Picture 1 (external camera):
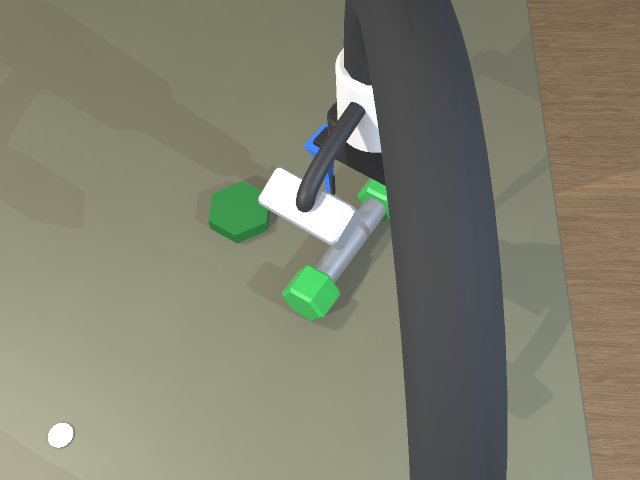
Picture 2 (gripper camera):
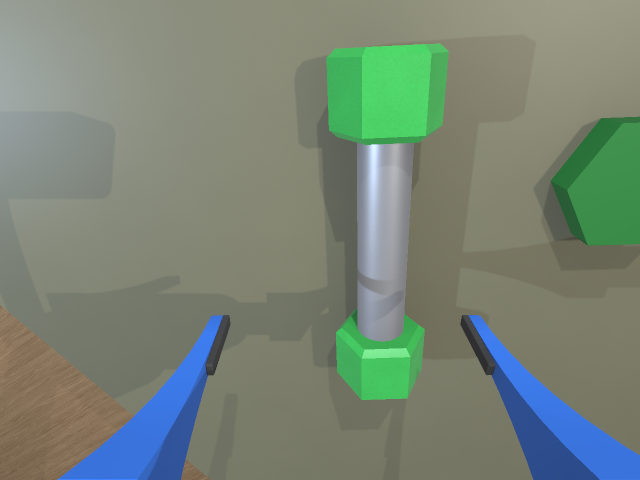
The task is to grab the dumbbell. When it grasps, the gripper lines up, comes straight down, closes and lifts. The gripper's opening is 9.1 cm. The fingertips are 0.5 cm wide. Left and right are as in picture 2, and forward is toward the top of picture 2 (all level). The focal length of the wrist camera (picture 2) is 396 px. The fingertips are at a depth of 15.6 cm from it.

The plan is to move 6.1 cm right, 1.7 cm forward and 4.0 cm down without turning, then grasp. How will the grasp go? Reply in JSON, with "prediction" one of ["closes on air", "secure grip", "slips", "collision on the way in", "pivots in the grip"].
{"prediction": "collision on the way in"}

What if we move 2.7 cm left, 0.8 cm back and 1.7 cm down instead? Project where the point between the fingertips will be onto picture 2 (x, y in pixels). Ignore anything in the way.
[281, 310]

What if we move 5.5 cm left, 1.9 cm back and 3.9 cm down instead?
[230, 302]

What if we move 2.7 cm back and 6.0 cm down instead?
[337, 292]

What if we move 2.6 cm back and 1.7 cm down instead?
[341, 343]

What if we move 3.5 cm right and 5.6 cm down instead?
[406, 253]

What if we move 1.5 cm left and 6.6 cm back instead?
[308, 435]

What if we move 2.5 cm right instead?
[407, 319]
